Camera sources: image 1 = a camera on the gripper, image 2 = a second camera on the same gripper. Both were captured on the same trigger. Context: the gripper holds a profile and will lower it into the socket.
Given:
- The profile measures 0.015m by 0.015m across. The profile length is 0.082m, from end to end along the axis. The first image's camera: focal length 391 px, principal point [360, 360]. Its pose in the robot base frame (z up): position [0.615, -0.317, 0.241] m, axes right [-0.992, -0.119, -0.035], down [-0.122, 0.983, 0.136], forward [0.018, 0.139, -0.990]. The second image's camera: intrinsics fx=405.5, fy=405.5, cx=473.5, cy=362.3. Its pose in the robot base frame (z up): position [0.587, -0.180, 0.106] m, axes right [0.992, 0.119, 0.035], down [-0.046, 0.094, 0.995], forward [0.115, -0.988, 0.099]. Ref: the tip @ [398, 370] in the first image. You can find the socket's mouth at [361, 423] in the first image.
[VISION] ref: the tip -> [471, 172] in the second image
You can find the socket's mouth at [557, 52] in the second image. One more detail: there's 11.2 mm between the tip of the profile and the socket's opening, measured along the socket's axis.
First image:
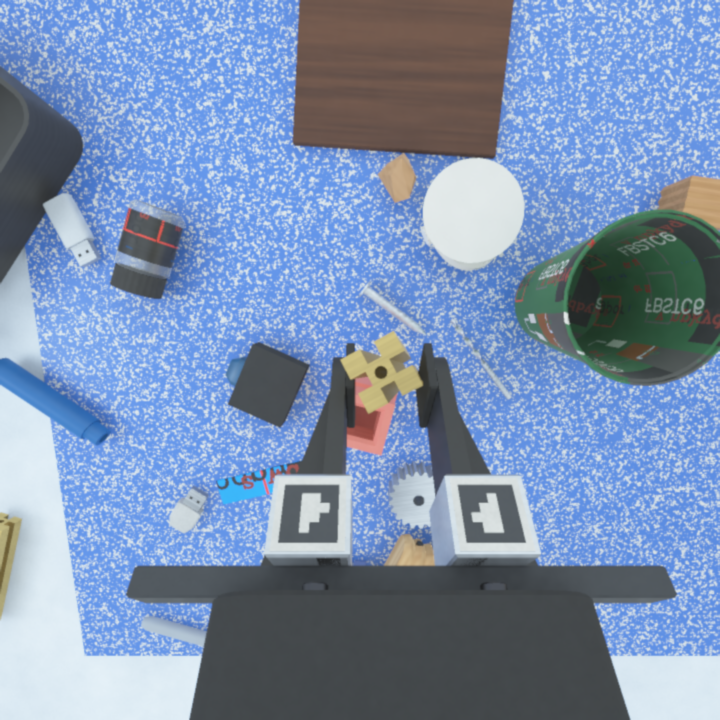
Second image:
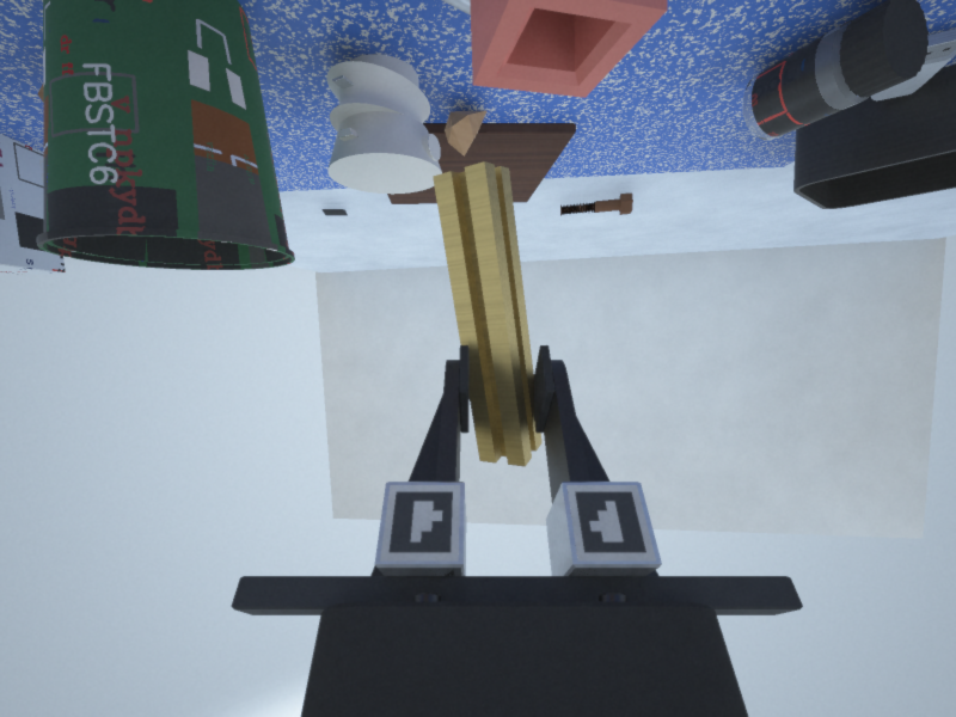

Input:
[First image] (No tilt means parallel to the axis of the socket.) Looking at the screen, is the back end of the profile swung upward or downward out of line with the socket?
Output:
upward

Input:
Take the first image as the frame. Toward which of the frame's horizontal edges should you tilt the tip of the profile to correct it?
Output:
Toward the top edge

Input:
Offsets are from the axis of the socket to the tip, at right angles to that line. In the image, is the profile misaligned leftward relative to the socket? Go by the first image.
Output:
No

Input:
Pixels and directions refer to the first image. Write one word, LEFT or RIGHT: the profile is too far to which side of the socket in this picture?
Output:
RIGHT

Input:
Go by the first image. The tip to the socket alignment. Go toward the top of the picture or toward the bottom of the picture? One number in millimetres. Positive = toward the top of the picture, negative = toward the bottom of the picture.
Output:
-28.5

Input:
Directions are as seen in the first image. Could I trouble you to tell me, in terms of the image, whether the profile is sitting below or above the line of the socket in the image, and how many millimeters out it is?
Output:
Above, 28.5 mm

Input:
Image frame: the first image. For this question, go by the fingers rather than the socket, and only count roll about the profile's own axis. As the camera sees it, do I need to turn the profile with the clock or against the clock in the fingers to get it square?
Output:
with
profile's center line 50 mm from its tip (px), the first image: [390, 371]
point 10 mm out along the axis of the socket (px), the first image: [361, 430]
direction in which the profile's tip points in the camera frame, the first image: [0.15, 0.02, 0.99]
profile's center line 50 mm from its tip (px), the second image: [497, 354]
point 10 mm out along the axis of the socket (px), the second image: [558, 108]
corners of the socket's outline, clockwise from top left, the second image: [536, 16], [617, 29], [575, 80], [506, 72]
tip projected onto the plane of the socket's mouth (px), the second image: [470, 127]
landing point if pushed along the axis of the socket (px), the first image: [397, 366]

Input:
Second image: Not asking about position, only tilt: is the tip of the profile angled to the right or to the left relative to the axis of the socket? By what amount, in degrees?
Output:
left, 6 deg
